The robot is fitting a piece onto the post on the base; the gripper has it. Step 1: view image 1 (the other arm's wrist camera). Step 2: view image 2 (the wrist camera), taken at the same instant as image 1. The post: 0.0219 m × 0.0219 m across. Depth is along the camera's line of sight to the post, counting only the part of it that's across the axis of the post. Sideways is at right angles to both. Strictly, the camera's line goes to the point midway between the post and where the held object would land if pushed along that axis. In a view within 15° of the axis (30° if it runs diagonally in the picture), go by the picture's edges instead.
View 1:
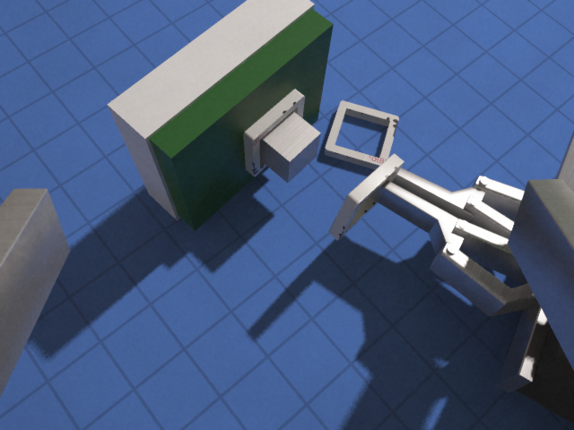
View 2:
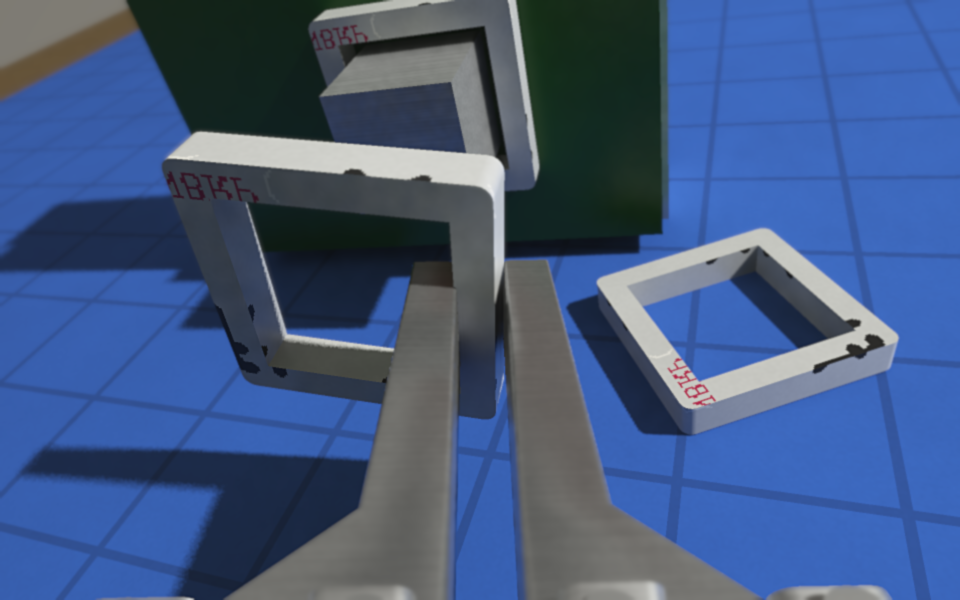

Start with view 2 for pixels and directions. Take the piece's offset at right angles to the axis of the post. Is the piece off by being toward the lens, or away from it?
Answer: Toward the lens, 3.0 mm.

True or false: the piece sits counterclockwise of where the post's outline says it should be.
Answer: False.

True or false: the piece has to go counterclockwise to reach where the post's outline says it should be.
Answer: True.

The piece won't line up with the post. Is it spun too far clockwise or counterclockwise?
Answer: It's spun 10° too far clockwise.

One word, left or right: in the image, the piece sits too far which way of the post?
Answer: right

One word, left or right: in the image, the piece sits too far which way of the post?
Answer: right

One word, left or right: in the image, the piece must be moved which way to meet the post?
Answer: left

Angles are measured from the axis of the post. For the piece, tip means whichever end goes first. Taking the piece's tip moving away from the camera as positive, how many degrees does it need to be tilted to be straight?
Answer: 2°

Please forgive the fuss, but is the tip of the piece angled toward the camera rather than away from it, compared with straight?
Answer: Yes
